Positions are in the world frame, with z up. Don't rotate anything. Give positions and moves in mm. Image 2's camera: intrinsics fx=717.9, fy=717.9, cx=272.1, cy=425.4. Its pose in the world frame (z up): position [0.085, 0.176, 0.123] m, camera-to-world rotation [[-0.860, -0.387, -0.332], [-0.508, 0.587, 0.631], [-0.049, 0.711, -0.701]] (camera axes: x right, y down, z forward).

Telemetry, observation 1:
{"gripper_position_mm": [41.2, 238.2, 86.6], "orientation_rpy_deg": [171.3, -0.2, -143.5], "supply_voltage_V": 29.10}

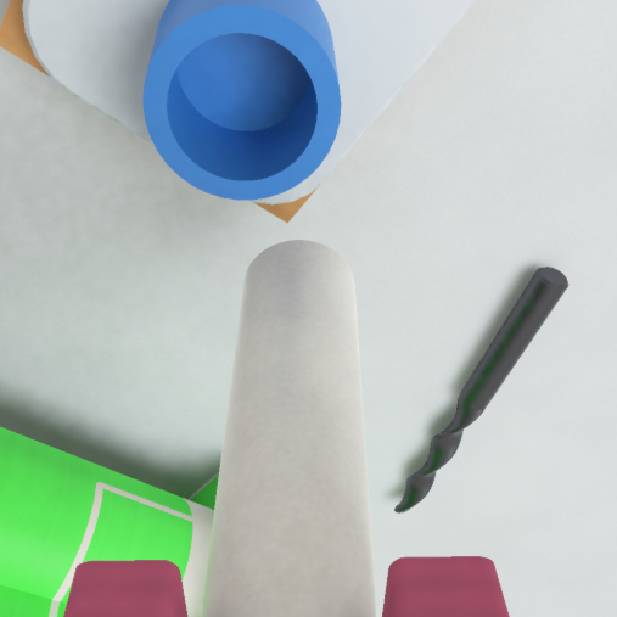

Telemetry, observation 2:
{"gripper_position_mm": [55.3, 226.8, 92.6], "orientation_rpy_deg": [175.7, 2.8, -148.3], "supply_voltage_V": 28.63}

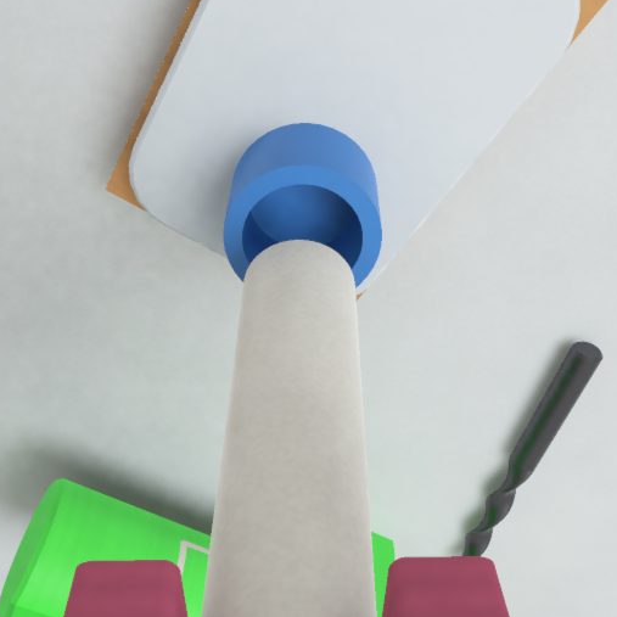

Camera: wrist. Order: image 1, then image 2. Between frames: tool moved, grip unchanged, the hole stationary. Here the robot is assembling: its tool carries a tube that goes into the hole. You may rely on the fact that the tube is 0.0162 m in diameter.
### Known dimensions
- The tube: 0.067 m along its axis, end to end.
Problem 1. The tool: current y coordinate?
226.8 mm
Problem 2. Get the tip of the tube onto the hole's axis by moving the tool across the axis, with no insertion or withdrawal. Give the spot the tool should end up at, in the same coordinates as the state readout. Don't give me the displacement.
[57.1, 223.3, 92.6]
